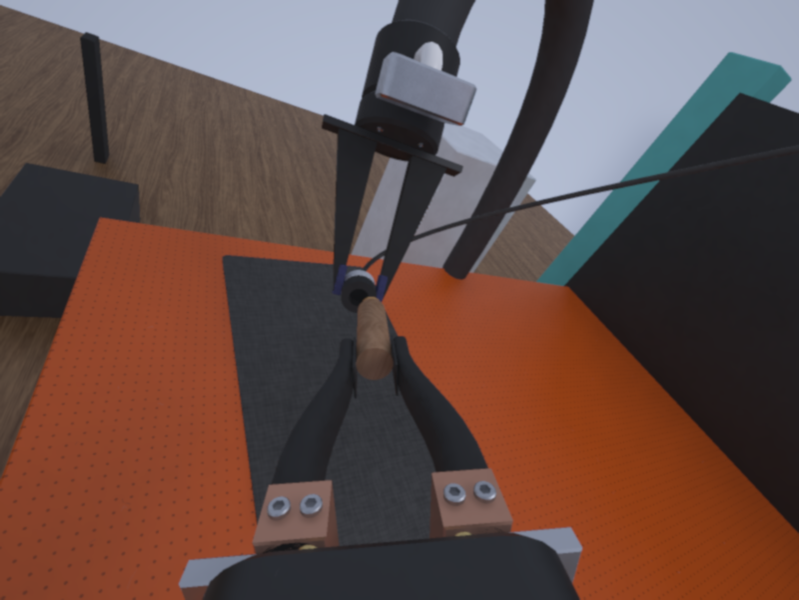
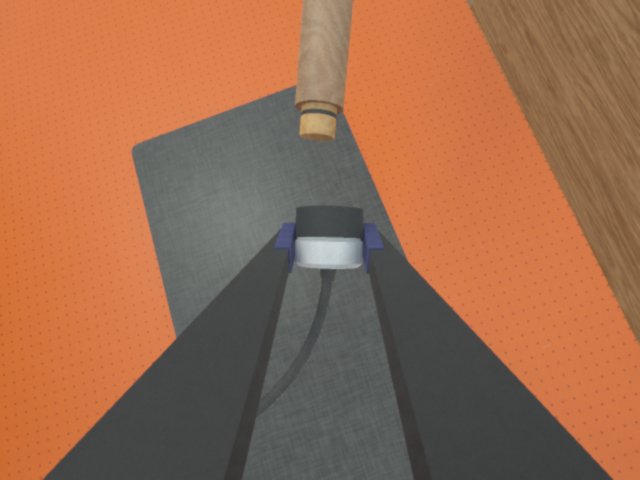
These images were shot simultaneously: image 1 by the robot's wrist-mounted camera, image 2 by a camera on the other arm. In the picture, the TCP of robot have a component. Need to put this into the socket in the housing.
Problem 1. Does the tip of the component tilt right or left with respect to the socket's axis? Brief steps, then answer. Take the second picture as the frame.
Tip at [317, 137]
30 mm back along its center line: [323, 56]
If it were straight, that would be at [319, 61]
The difference has a component of 4.5 px right
At about 2.58 px/mm, that's 4.5 / 2.58 = 1.7 mm
Its back end leans asin(1.7 / 30) = 3° that way, so its tip points left
Answer: Left
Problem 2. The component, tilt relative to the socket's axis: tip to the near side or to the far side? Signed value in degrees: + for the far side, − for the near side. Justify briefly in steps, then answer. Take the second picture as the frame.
Tip at [317, 137]
30 mm back along its center line: [323, 56]
If it were straight, that would be at [319, 61]
The difference has a component of 5.1 px to the near side
At about 1.49 px/mm, that's 5.1 / 1.49 = 3.4 mm
Its back end leans asin(3.4 / 30) = 7° that way, so its tip points to the far side
Answer: 7
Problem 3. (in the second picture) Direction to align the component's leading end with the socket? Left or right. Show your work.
Tip at [317, 137], socket at [329, 209]
Gap along the axis ≈ 27.2 mm
Pushed straight in, it lands at [315, 206]
Its miss has a component of 14.6 px left
Scale that way ≈ 2.45 px/mm
Offset = 14.6 / 2.45 = 6.0 mm
Answer: Right
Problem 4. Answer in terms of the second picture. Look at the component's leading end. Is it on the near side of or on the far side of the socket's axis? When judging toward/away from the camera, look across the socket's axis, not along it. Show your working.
The second picture: tip at [317, 137], socket at [329, 209]
The first picture: tip at [371, 305], socket at [358, 297]
Let g be the gap along the axis, d the offset away from the second picture's camera, and s the offset to the right in the second picture
s ≈ -6.0 mm
In the second picture it looks 28.1 mm out along the axis: 0.99 g - 0.1 d = 28.1
In the first picture it looks 5.9 mm out along the axis: 0.46 g + 0.85 d - 0.26 s = 5.9
Solving: g = 27.4 mm, d = -9.7 mm
Answer: Near side
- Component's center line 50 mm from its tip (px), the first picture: [373, 336]
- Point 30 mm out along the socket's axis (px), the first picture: [359, 317]
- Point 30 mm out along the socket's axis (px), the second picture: [331, 138]
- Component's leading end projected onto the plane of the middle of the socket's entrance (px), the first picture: [369, 288]
